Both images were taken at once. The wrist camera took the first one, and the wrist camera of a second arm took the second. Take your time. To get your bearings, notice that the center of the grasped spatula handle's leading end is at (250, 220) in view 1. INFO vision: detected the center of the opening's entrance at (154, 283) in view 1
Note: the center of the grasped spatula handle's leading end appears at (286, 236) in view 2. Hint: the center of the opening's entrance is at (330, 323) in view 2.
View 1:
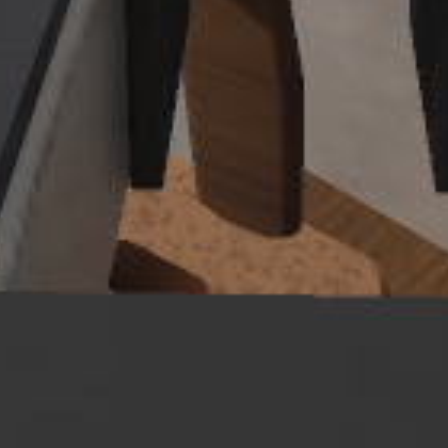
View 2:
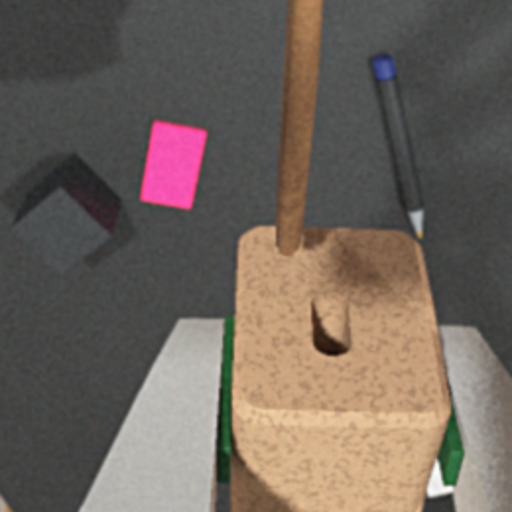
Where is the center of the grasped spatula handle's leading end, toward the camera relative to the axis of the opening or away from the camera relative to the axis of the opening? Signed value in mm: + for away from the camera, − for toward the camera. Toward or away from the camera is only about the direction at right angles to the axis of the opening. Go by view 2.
5.0
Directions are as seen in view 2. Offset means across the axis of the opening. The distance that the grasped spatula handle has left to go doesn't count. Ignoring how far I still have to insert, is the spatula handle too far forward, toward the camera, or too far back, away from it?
It's too far back.
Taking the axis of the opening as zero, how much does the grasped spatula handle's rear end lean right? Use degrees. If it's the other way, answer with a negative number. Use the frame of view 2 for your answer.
1.4
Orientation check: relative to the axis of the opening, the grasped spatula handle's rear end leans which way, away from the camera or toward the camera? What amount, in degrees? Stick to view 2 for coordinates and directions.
Toward, 15.2°
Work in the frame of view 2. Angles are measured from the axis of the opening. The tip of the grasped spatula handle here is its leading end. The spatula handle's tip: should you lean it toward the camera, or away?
toward
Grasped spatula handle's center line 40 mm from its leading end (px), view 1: (239, 48)
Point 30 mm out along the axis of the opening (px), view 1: (208, 210)
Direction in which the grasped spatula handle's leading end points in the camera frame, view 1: [0.03, 0.57, 0.82]
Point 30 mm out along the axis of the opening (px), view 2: (349, 156)
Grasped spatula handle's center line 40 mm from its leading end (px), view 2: (303, 25)
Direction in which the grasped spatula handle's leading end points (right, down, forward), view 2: [-0.01, 0.48, 0.88]
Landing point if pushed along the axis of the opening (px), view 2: (282, 297)
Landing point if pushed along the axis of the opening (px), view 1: (226, 248)
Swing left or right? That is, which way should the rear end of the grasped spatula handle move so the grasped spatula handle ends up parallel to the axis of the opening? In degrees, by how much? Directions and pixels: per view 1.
Right, 13.9°
